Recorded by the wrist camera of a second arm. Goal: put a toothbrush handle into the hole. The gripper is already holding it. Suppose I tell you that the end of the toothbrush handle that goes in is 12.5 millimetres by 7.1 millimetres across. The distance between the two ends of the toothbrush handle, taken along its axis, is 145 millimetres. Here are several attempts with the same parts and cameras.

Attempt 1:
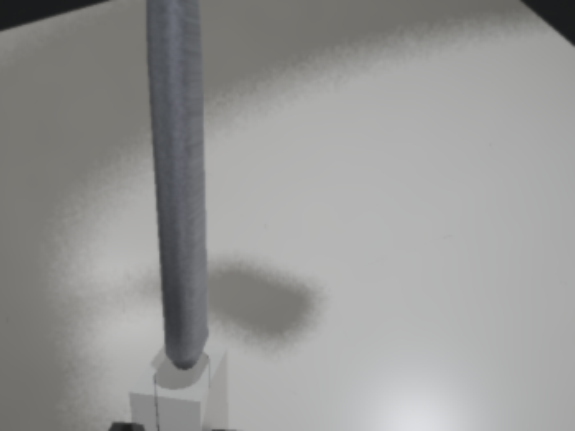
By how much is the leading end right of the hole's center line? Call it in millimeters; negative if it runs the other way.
1.3
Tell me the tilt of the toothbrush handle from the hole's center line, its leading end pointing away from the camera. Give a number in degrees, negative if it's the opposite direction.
0
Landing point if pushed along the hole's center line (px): (188, 367)
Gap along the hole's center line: 1.9 mm

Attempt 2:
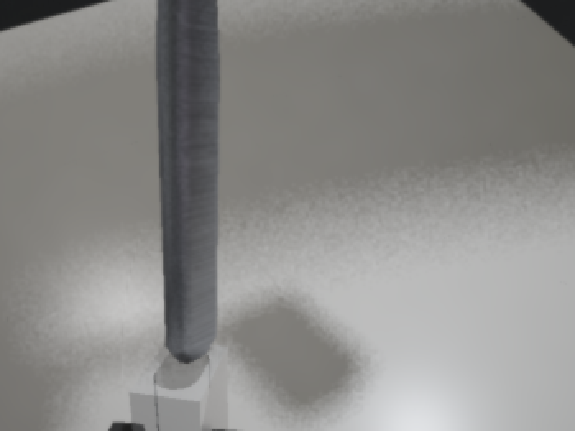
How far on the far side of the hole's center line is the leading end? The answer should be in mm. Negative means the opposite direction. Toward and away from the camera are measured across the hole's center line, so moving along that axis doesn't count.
2.8
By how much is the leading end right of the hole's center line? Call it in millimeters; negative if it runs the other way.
2.2
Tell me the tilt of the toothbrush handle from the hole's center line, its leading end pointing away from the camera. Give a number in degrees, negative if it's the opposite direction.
-1
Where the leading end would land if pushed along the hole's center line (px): (192, 359)
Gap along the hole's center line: 1.2 mm

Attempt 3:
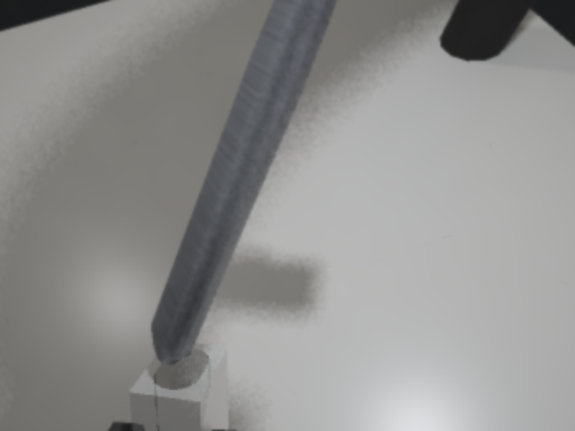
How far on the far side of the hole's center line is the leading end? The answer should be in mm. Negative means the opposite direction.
-1.3
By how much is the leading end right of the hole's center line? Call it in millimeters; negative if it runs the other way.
-3.3
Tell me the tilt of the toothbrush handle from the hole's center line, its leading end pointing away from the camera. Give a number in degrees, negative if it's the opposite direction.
8
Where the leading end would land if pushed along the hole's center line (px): (166, 372)
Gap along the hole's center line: 5.1 mm

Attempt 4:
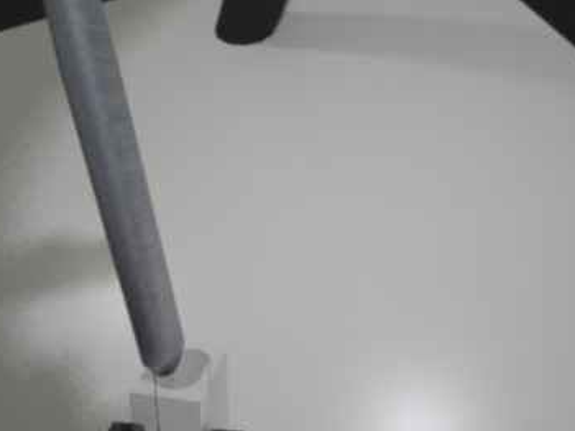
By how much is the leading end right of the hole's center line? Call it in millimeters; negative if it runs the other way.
-2.9
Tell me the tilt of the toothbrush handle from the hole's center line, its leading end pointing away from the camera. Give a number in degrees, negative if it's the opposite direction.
-4
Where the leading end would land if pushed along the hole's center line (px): (168, 368)
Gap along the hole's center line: 0.5 mm

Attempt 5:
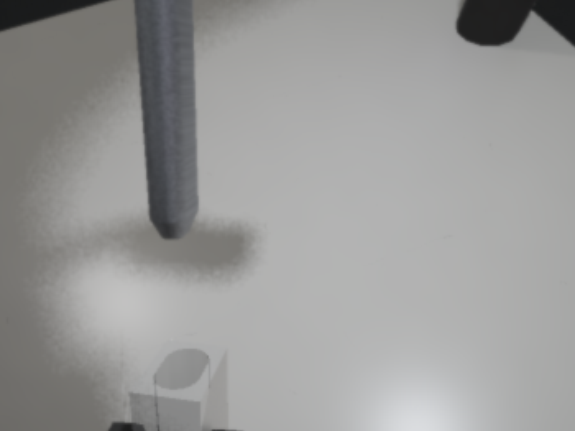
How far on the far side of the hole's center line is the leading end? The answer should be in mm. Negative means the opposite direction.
0.0
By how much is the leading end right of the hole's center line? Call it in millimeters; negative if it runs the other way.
0.0
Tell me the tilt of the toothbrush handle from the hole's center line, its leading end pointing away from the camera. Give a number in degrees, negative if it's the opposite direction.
0
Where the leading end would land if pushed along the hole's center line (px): (182, 367)
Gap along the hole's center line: 30.7 mm

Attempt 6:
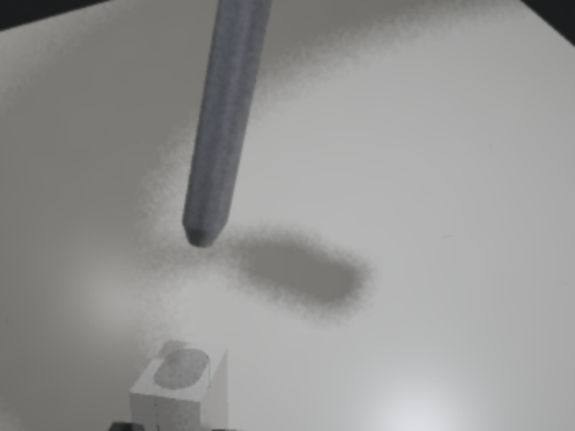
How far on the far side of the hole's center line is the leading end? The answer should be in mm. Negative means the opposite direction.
-3.2
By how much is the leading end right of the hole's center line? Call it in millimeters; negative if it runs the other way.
4.8
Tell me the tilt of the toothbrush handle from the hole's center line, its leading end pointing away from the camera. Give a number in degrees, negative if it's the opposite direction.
0
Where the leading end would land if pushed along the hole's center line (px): (205, 374)
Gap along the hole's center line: 30.1 mm

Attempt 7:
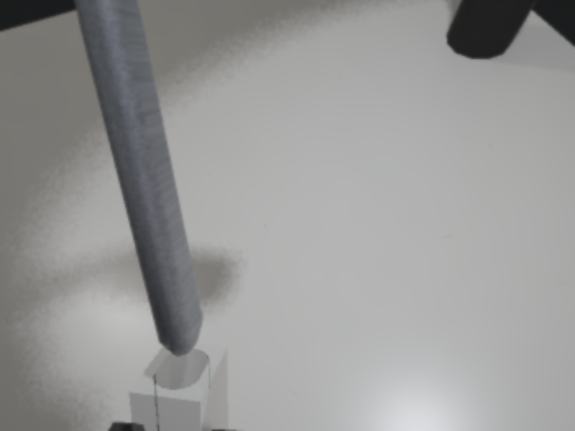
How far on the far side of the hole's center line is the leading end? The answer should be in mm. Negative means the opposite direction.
-2.8
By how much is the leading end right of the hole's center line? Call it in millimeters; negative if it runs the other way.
0.8
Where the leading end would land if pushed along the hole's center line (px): (186, 374)
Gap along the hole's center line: 7.2 mm

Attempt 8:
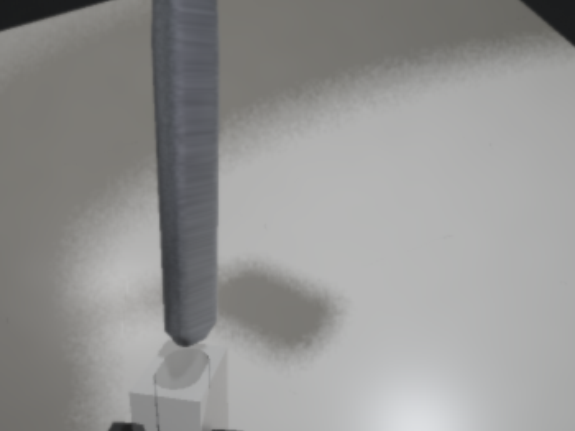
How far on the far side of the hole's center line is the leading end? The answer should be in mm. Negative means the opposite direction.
5.5
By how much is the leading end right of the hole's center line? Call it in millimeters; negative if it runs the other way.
2.3
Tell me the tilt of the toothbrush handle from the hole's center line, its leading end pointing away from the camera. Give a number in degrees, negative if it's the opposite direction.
2
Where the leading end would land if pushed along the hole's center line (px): (192, 352)
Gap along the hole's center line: 3.7 mm
